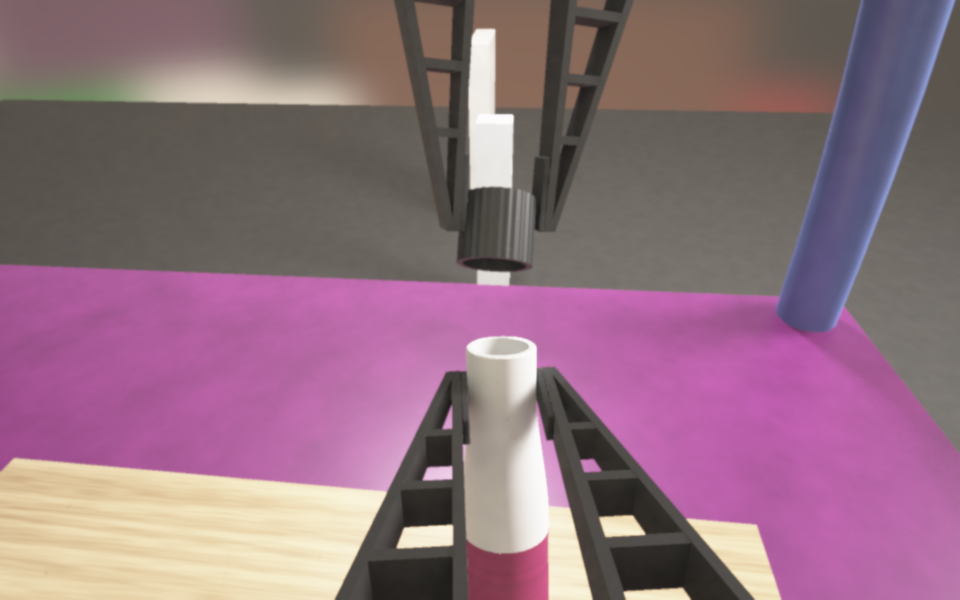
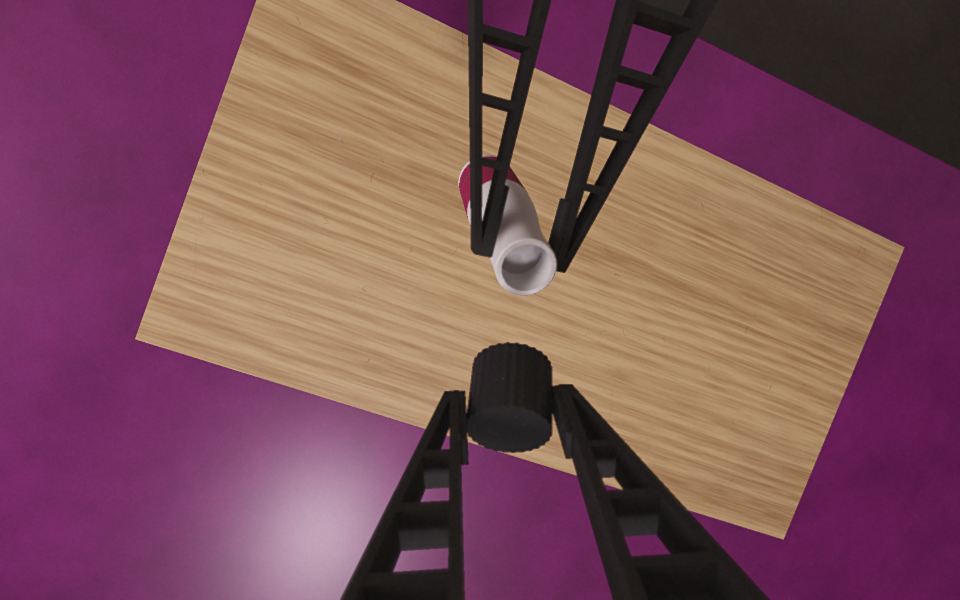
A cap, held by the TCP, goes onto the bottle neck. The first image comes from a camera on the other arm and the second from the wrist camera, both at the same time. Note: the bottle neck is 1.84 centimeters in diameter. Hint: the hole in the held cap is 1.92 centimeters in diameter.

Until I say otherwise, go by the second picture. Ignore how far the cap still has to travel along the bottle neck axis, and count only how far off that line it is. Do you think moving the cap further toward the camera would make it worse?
No
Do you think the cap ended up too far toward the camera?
No
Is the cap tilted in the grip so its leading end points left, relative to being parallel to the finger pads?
No
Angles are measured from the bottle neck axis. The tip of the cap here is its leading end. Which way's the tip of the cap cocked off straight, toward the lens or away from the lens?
Toward
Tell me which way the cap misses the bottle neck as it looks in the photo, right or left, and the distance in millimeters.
Left, 13.9 millimeters
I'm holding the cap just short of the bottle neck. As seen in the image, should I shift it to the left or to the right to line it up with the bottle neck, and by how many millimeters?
To the right, 13.9 mm
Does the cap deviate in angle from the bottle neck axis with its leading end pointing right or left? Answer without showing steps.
Right
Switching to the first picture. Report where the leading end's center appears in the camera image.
x=494, y=265
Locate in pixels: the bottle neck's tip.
x=500, y=346
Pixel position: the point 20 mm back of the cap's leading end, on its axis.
x=498, y=200
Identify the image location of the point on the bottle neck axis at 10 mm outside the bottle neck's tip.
x=499, y=309
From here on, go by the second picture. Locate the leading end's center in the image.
x=512, y=368
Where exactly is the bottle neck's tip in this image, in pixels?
x=526, y=268
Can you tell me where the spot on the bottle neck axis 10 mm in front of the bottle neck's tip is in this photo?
x=533, y=282
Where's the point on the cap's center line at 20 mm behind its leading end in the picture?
x=508, y=429
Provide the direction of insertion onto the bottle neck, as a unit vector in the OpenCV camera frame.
[-0.12, -0.45, 0.88]
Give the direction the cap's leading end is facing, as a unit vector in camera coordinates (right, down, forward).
[0.09, -0.71, 0.70]
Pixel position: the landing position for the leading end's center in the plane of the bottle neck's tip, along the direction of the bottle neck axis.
x=502, y=336
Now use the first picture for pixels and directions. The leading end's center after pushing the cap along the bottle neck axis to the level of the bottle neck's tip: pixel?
x=495, y=322
